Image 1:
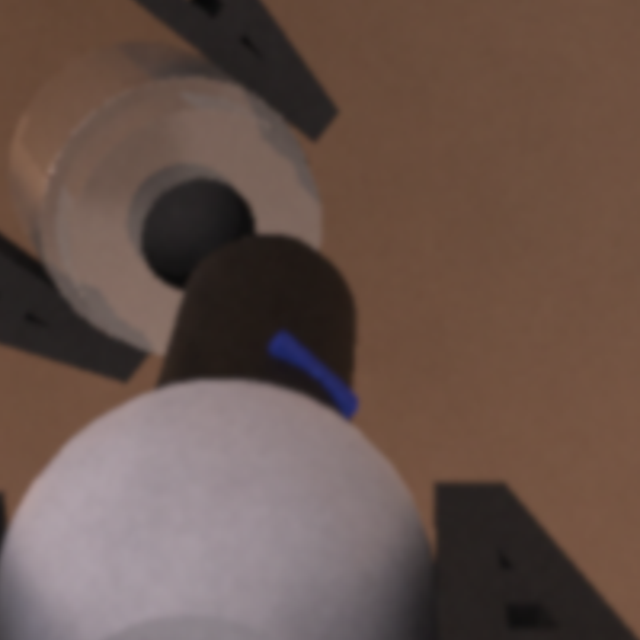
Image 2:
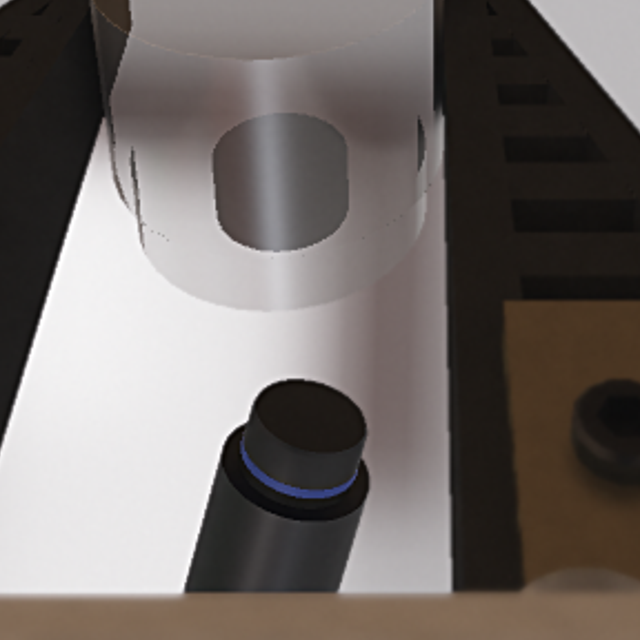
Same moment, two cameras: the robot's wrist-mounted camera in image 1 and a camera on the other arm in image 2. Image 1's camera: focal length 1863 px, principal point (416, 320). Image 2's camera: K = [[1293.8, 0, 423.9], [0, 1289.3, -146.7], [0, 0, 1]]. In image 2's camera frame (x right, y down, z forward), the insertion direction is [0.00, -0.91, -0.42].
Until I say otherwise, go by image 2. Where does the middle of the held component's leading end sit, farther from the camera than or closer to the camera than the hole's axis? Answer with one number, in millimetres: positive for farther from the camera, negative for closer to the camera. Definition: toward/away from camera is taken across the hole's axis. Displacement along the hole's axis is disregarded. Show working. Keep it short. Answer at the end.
Image 2: tip at (311, 414), hole at (283, 205)
Image 1: tip at (272, 293), hole at (199, 235)
Let g be the gap along the axis, d the offset away from image 2's camera, and s the offset to the right in image 2
s ≈ 1.5 mm
In image 2 it looks 19.2 mm out along the axis: 0.76 g - 0.64 d + 0.01 s = 19.2
In image 1 it looks 7.7 mm out along the axis: 0.39 g + 0.92 d - 0.06 s = 7.7
Solving: g = 23.9 mm, d = -1.6 mm
Final answer: -1.6

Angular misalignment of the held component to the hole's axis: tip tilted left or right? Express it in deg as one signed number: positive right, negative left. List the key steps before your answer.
Tip at (311, 414)
10 mm back along its center line: (285, 505)
If it were straight, that would be at (315, 488)
The difference has a component of 30.8 px left
At about 10.46 px/mm, that's 30.8 / 10.46 = 2.9 mm
Its tail end leans asin(2.9 / 10) = 17° that way, so its tip points right
Final answer: 17

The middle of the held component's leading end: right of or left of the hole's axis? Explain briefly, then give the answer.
Tip at (311, 414), hole at (283, 205)
Gap along the axis ≈ 23.8 mm
Pushed straight in, it lands at (301, 216)
Its miss has a component of 17.3 px right
Scale that way ≈ 11.6 px/mm
Offset = 17.3 / 11.6 = 1.5 mm
Final answer: right

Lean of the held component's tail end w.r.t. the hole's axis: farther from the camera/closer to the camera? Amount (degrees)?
closer, 12°
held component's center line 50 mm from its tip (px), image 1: (218, 606)
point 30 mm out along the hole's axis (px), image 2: (297, 448)
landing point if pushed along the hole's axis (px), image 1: (199, 214)

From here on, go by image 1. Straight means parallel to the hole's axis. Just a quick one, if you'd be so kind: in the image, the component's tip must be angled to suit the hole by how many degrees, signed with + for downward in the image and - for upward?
+2°

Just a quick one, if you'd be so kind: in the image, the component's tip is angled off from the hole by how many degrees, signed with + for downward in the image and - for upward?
-2°
